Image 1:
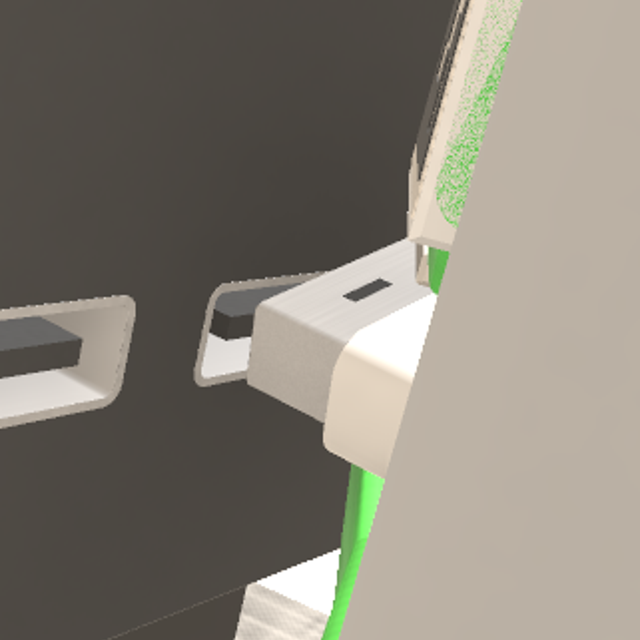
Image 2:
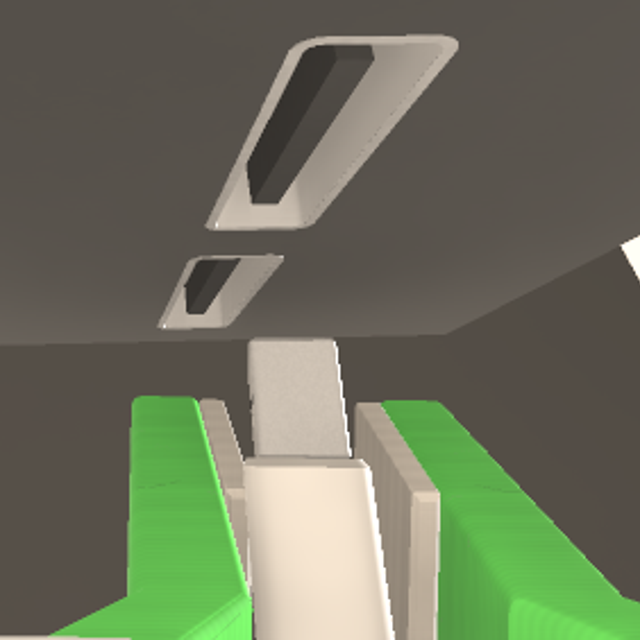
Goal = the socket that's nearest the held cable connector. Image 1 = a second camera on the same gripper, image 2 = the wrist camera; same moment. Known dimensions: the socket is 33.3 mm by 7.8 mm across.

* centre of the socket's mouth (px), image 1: (327,317)
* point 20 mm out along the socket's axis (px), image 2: (235,508)
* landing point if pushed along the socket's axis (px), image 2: (273,285)

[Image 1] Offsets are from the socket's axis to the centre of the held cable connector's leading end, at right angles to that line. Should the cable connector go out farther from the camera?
Yes
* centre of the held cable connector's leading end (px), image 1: (370,287)
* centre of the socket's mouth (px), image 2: (211,297)

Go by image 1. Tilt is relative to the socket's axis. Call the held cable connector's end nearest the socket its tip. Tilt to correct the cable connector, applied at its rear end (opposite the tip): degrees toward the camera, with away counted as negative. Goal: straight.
4°

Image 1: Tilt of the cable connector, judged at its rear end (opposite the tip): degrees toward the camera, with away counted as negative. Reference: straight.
-4°

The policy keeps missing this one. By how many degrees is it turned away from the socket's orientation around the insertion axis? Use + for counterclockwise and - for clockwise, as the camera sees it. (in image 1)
11°
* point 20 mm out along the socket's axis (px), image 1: (504,395)
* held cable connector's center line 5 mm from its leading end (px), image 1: (417,308)
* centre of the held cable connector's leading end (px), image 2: (284,358)
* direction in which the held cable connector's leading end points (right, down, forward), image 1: [-0.82, -0.36, 0.46]
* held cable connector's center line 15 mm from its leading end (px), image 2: (302,534)

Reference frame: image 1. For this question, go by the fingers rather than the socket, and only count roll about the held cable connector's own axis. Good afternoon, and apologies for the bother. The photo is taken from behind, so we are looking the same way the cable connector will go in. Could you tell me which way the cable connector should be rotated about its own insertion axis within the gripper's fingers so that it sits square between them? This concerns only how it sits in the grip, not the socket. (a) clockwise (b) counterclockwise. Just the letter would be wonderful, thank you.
a

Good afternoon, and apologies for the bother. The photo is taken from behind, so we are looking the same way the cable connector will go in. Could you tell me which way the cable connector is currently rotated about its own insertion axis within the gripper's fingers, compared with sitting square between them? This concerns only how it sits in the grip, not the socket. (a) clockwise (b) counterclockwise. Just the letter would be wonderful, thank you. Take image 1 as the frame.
b
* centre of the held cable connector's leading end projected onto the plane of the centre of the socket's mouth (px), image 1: (307,260)
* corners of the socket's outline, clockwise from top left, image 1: (216,293), (433,265), (416,336), (198,379)

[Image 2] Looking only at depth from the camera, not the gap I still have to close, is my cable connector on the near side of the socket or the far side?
It's on the near side.

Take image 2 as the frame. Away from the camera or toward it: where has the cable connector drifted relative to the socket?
Toward it
